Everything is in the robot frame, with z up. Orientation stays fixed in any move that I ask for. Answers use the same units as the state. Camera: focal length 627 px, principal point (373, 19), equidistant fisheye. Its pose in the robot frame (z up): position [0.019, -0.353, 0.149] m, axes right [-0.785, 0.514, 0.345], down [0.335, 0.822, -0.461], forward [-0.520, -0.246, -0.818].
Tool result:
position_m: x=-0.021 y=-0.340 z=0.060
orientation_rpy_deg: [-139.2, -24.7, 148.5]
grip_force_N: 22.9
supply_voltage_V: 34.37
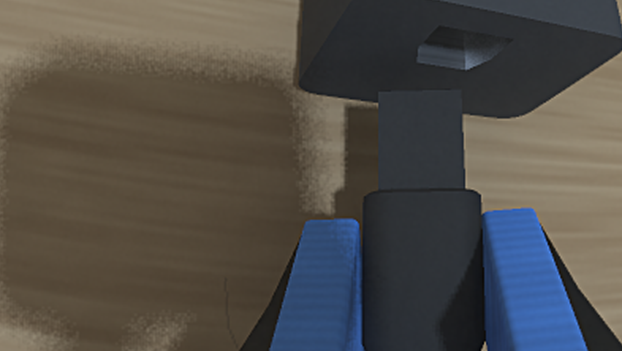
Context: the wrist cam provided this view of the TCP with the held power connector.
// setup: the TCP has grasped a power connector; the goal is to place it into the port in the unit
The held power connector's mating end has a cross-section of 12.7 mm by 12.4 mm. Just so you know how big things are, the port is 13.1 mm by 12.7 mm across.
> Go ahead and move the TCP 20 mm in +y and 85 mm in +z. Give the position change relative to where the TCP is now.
x=0.000 y=0.020 z=0.085
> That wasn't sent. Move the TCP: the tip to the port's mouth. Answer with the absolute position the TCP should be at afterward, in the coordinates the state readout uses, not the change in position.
x=-0.027 y=-0.343 z=0.068
